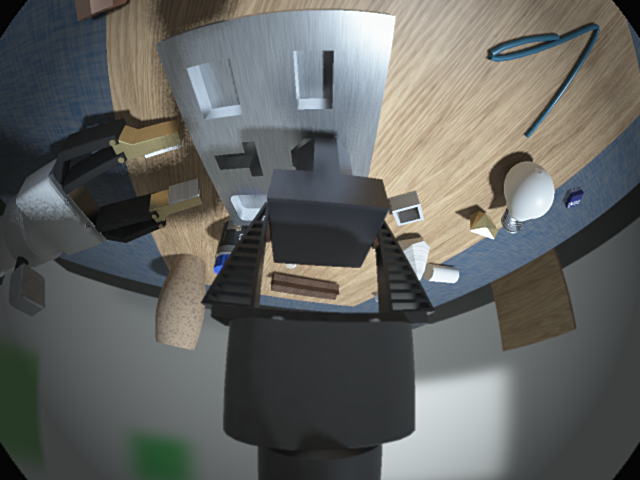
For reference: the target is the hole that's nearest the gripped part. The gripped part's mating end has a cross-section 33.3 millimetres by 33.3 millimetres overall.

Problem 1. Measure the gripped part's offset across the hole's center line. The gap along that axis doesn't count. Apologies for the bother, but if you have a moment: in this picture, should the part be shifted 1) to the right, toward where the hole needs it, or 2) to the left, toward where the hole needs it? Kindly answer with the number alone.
2
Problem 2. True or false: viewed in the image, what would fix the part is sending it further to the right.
False
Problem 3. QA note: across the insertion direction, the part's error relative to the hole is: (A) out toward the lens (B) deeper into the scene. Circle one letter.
A
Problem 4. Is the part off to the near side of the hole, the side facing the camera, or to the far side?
near
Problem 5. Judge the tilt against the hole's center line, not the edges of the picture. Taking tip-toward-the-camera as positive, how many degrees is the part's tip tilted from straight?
-6 degrees
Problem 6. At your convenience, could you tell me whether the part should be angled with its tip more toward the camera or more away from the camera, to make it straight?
Toward
